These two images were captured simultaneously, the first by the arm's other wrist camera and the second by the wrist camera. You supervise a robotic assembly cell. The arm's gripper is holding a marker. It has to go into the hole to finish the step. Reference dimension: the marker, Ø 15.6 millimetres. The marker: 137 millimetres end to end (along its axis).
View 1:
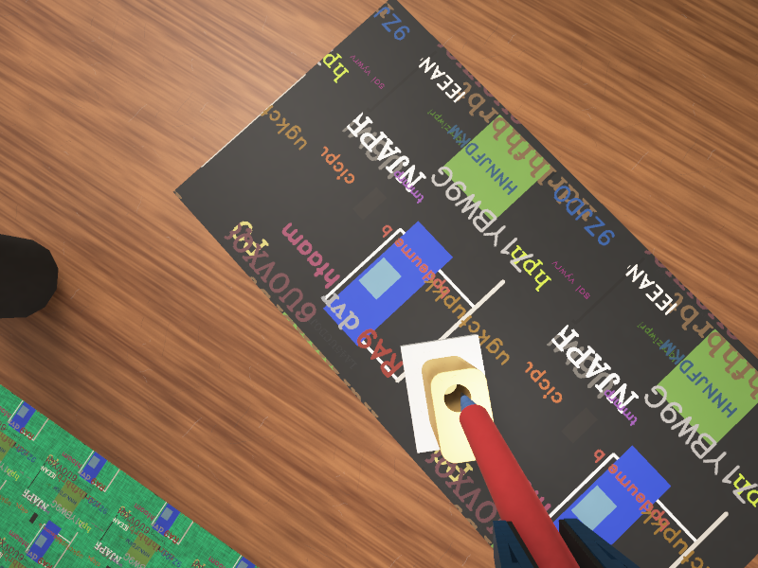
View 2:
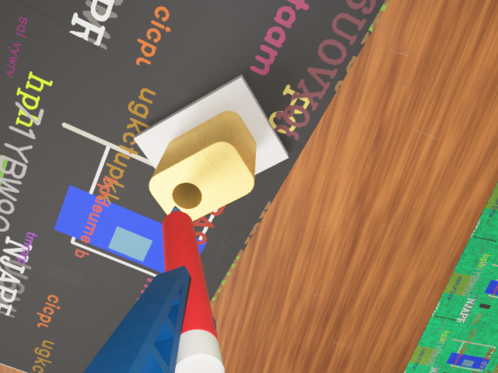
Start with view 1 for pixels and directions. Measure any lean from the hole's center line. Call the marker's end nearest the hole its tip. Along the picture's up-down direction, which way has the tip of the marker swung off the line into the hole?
Upward

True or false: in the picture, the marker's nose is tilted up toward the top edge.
True

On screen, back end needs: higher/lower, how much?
Higher, 15°

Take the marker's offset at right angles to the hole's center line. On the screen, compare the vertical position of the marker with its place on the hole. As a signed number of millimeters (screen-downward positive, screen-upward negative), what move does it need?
+5.4 mm

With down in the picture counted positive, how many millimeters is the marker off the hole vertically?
-5.4 mm

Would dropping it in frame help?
Yes

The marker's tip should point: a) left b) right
b

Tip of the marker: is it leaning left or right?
Left.

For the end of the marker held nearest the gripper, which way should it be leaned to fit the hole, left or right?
left
